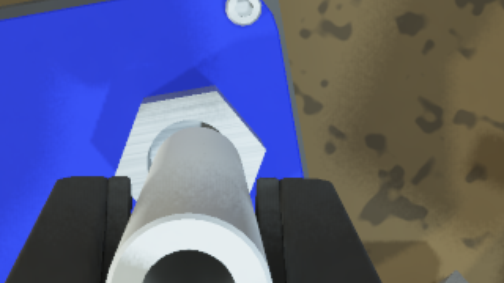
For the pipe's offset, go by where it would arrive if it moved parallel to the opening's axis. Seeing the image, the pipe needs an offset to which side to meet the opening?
The left
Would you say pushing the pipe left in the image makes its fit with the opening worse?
No
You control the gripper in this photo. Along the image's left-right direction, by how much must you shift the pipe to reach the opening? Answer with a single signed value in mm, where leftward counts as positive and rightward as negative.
+1.2 mm
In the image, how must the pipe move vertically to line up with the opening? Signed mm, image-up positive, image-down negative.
-3.2 mm
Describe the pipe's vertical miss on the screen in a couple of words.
Too far up
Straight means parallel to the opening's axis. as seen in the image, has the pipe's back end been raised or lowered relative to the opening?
it's been raised.
